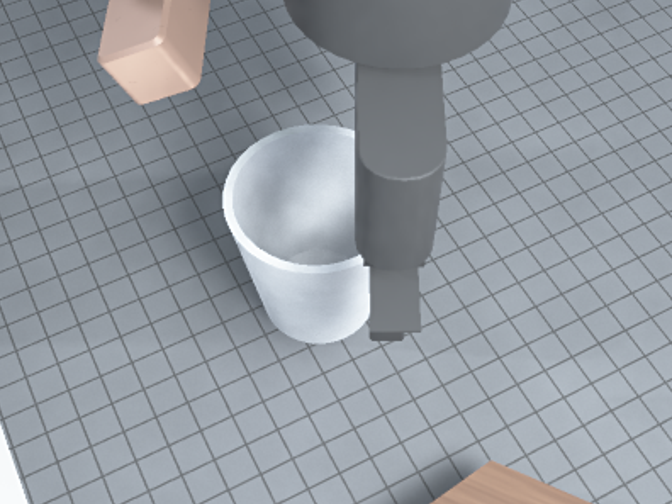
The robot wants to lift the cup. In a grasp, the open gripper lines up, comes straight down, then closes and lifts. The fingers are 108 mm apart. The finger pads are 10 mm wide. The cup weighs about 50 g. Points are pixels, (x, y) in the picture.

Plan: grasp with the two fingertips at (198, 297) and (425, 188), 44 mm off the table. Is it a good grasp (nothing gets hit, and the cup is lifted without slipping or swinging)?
Yes
